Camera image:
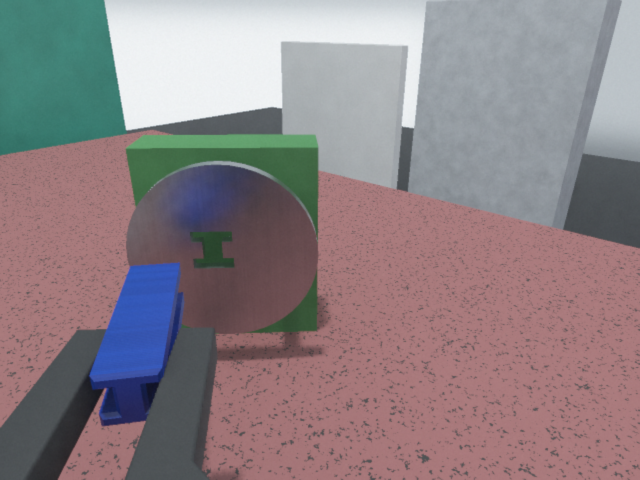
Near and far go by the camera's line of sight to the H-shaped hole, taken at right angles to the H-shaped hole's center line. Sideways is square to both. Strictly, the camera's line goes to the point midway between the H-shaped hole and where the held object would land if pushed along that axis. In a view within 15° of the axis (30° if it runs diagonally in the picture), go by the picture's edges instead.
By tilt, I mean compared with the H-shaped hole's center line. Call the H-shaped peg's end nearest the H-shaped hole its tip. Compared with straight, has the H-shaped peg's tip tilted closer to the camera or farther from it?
Farther from the camera.
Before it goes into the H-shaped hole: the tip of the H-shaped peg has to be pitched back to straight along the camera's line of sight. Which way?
Toward the lens
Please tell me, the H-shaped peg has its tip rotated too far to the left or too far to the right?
Too far to the left.
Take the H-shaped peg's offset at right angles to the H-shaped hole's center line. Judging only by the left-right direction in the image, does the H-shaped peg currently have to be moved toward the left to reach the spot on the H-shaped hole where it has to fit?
No
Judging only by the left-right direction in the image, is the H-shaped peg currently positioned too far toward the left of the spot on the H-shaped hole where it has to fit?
Yes
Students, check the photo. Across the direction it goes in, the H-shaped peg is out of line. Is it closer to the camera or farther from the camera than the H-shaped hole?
Farther
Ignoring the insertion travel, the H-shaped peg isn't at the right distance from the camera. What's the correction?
Bring it closer to the camera.
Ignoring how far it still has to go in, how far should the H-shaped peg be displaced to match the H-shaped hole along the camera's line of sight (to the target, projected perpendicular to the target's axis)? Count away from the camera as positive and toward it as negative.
-6.2 mm
